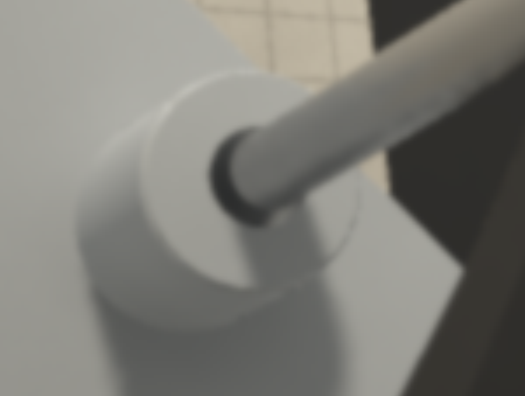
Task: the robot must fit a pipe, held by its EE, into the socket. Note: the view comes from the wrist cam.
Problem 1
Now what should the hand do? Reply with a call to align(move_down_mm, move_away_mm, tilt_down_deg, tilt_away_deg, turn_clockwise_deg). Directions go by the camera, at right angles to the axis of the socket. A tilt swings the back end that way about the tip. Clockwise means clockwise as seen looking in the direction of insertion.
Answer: align(0.0, 0.0, 0, 0, 0)
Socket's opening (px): (260, 176)
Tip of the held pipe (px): (271, 169)
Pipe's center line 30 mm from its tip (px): (491, 34)
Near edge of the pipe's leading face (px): (237, 190)
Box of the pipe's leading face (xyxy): [231, 129, 310, 209]
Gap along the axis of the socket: 0.17 cm
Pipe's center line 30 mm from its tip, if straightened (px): (491, 34)
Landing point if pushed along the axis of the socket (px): (260, 176)
